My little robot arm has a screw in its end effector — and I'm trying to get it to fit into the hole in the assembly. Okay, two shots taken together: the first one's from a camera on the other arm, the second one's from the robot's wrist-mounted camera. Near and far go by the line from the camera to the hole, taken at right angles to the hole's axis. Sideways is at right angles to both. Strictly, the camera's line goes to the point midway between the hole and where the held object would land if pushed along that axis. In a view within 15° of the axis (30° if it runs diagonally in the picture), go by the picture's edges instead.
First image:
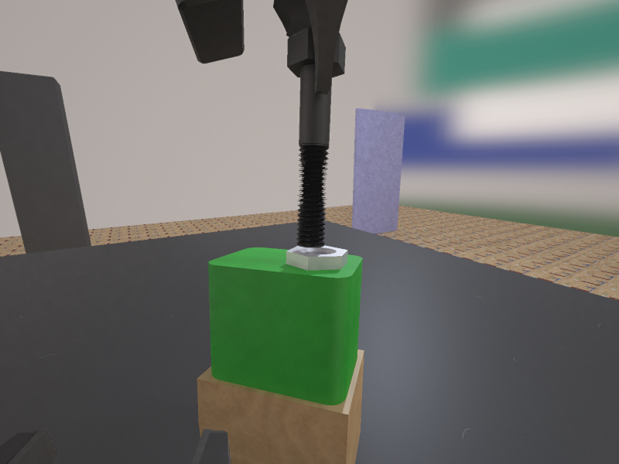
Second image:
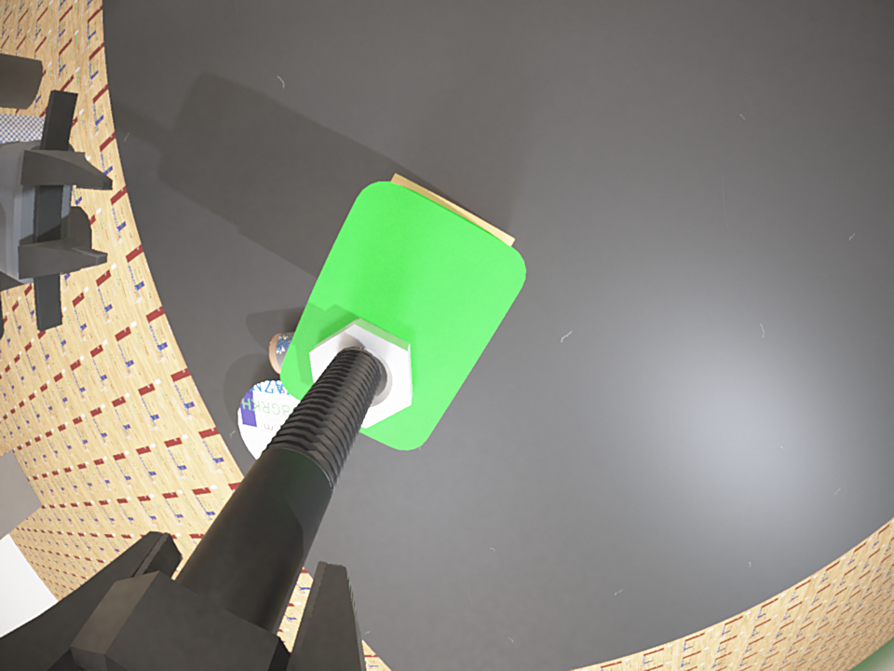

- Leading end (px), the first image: (310, 245)
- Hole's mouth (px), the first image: (317, 250)
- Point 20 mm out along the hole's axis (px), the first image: (318, 214)
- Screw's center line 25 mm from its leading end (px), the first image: (312, 198)
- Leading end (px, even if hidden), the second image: (356, 371)
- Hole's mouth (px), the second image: (360, 379)
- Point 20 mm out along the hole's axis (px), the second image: (345, 411)
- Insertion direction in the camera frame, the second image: [0.00, -0.32, 0.95]
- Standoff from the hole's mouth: 3.2 mm
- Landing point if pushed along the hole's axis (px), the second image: (358, 366)
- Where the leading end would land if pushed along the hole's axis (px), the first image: (310, 250)

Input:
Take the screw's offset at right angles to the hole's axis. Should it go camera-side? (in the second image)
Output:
No.

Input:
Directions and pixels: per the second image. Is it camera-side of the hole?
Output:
Yes.

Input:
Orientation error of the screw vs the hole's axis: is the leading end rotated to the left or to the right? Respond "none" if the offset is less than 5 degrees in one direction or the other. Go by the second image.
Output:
none

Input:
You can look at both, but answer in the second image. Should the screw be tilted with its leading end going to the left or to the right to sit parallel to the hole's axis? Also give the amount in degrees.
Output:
2 degrees left
